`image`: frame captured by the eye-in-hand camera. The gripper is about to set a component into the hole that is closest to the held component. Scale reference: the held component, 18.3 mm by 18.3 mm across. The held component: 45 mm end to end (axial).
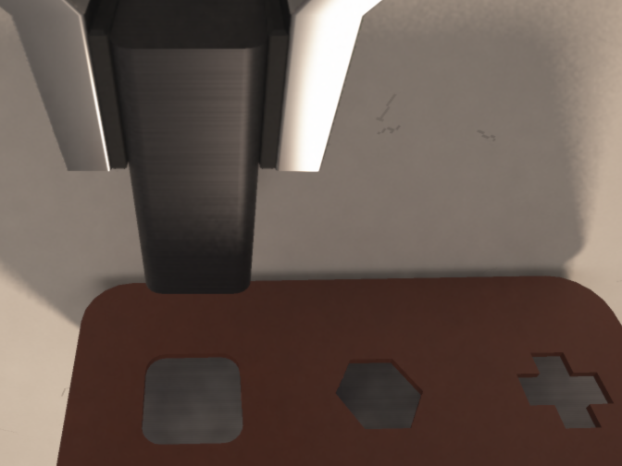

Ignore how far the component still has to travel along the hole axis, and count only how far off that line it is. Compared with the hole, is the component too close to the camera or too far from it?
Too far
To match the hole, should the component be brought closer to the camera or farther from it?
Closer
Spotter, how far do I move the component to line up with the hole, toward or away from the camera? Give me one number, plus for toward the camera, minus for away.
+10.3 mm
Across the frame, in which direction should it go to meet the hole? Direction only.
left
